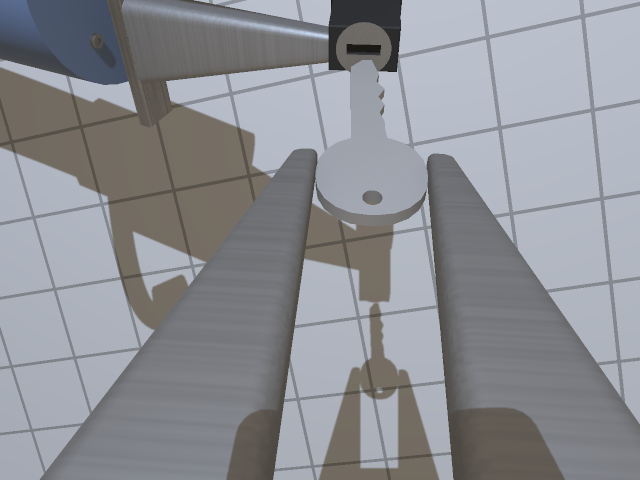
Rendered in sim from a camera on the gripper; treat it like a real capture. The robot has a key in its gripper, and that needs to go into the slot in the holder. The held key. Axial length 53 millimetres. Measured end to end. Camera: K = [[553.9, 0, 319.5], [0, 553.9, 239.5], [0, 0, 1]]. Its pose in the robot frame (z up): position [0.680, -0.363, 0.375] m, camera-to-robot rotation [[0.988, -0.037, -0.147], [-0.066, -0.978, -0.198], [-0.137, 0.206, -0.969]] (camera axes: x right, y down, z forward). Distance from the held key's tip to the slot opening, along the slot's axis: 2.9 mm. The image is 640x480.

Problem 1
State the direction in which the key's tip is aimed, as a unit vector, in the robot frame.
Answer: [-0.03, 0.63, -0.78]

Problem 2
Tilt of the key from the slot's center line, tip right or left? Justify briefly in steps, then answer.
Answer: Tip at (366, 64)
50 mm back along its center line: (372, 208)
If it were straight, that would be at (361, 184)
The difference has a component of 12.3 px right
At about 5.15 px/mm, that's 12.3 / 5.15 = 2.4 mm
Its tail end leans asin(2.4 / 50) = 3° that way, so its tip points left
Answer: left

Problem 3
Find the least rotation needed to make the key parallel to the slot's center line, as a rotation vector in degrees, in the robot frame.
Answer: [-7, -2, -1]

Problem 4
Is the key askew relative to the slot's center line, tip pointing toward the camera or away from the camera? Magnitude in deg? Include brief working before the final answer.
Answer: If it were straight, the key would be seen about 26° from end-on
It's seen about 33° from end-on
Its tail end leans 33 - 26 = 7° away from the camera, so its tip points toward the camera
Answer: toward, 7 deg

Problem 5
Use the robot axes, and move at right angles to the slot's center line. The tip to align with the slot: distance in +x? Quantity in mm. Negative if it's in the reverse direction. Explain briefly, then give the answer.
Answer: Move right ≈ -1.0 mm, along [0.99, -0.10, -0.06]
Move away from the camera ≈ -2.5 mm, along [-0.12, -0.84, -0.52]
x: -1.0 × 0.99 + -2.5 × -0.12 = -0.7 mm
Answer: -0.7

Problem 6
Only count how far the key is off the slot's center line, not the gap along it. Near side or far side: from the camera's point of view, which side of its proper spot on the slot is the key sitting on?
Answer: Far side

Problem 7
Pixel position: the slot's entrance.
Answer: (363, 49)

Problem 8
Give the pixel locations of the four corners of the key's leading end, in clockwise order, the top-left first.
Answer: (362, 60), (371, 60), (371, 67), (361, 67)

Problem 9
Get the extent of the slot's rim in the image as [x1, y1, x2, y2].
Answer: [346, 43, 381, 55]

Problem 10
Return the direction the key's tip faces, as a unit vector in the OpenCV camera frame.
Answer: [0.03, -0.77, 0.63]

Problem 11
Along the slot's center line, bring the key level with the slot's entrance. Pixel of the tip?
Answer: (367, 58)
